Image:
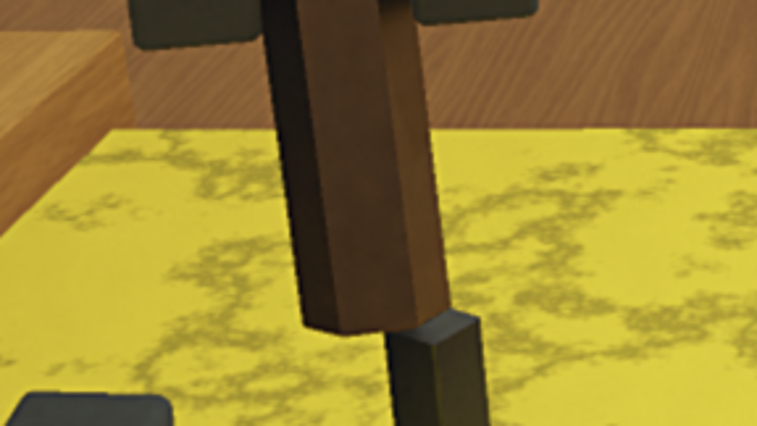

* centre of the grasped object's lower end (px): (377, 319)
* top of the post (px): (431, 322)
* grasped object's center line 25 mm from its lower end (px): (339, 26)
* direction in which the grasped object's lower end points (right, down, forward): [0.11, 0.98, 0.18]
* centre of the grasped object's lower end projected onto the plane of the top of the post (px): (380, 344)
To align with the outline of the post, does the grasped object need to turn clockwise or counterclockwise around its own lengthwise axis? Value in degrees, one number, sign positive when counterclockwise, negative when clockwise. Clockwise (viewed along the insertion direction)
13
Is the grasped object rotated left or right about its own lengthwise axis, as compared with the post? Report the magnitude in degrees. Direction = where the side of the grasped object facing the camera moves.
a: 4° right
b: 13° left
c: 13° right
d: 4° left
b
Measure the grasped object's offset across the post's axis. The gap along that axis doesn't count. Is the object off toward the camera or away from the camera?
toward the camera
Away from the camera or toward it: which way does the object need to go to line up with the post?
away
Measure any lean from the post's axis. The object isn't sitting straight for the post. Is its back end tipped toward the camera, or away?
Away
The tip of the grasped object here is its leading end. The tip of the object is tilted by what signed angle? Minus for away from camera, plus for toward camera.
+12°
